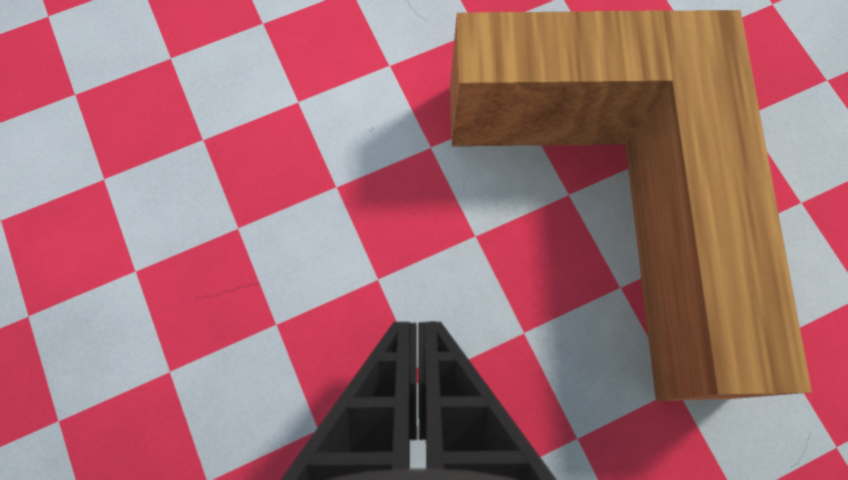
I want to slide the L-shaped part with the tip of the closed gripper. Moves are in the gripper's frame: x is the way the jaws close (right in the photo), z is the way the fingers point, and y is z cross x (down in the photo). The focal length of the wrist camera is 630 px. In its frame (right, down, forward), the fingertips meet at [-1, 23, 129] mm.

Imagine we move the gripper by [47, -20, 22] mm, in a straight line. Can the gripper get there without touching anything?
No.
